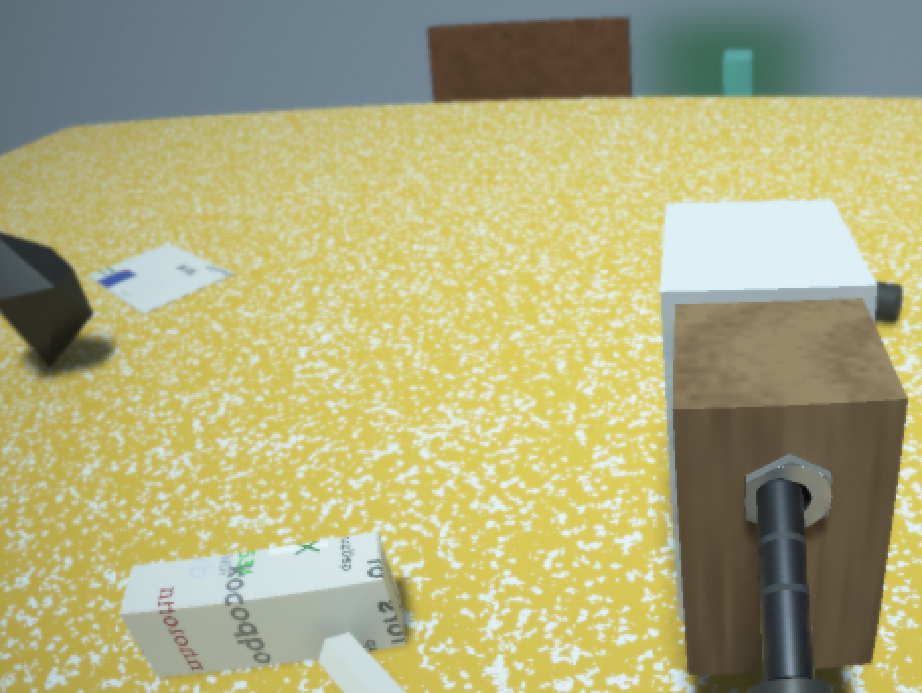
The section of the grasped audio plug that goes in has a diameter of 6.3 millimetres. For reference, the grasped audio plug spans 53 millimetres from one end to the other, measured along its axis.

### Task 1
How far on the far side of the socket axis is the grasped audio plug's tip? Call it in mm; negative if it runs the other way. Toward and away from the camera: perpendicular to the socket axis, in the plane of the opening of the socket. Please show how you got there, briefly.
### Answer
Tip at (778, 486), socket at (788, 499)
Gap along the axis ≈ 3.2 mm
Pushed straight in, it lands at (776, 472)
Its miss has a component of 28.6 px toward the camera
Scale that way ≈ 5.29 px/mm
Offset = 28.6 / 5.29 = 5.4 mm
Answer: -5.4

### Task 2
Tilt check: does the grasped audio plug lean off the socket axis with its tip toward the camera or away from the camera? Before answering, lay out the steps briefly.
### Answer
Tip at (778, 486)
20 mm back along its center line: (786, 617)
If it were straight, that would be at (794, 586)
The difference has a component of 36.9 px away from the camera
At about 5.35 px/mm, that's 36.9 / 5.35 = 6.9 mm
Its tail end leans asin(6.9 / 20) = 20° that way, so its tip points toward the camera
Answer: toward

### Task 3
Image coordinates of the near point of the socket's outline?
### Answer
(785, 481)

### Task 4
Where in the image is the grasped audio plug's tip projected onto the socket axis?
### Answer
(791, 513)
